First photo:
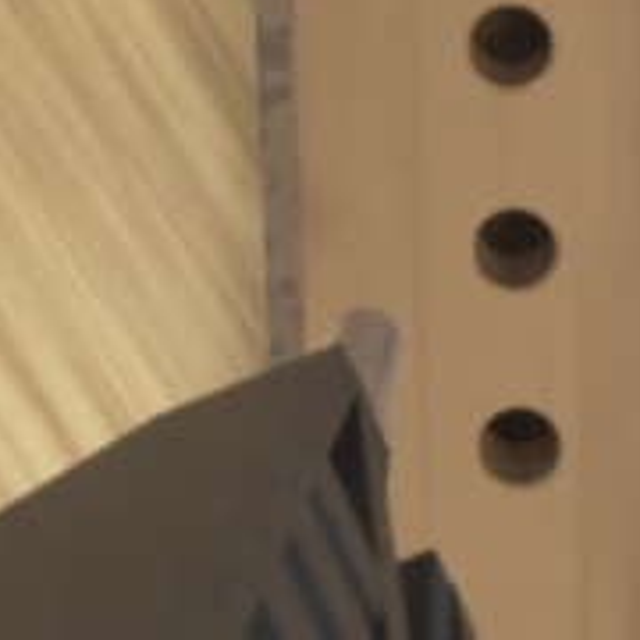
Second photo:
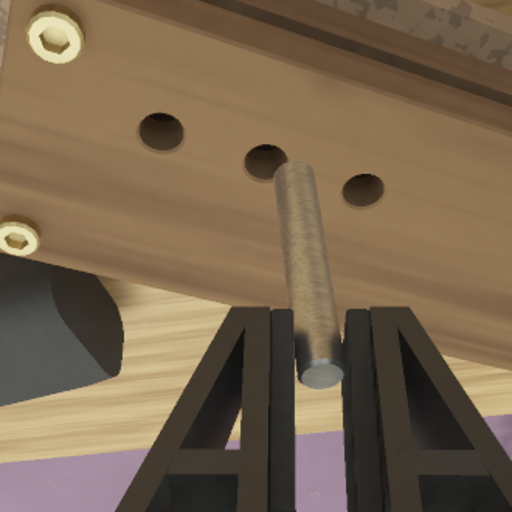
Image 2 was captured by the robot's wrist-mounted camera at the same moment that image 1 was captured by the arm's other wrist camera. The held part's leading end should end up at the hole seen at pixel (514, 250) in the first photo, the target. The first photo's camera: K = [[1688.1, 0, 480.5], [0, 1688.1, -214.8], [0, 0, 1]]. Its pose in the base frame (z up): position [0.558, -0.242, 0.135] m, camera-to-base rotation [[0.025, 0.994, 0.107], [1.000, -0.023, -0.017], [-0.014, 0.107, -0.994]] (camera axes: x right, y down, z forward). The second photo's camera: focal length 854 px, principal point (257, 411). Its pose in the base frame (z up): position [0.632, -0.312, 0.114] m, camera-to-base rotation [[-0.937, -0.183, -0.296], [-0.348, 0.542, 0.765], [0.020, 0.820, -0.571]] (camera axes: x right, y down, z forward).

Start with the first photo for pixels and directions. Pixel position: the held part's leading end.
(363, 343)
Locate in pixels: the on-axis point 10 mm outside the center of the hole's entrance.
(515, 310)
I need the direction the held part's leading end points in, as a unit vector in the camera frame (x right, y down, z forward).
[0.03, -0.06, 1.00]
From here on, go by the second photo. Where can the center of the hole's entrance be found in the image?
(266, 164)
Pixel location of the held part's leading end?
(293, 175)
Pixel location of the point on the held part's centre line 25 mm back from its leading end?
(317, 339)
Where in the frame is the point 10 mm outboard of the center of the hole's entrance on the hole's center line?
(268, 215)
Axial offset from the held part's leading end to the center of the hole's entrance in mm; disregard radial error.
13.3 mm
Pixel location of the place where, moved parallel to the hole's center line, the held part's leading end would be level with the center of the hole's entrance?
(289, 105)
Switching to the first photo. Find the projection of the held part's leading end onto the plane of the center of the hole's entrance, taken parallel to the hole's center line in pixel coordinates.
(379, 260)
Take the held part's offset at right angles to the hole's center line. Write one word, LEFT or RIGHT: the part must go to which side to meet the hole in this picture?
RIGHT
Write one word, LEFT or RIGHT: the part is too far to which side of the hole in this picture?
LEFT
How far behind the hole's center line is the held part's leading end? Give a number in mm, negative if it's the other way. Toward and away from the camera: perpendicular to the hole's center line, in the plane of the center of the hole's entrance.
1.6
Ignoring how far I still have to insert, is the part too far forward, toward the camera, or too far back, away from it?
It's too far back.
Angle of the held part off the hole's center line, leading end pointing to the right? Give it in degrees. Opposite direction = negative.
1
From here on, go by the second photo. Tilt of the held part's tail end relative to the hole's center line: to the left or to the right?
Right
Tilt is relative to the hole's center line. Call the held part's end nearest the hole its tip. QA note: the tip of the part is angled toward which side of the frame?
Left
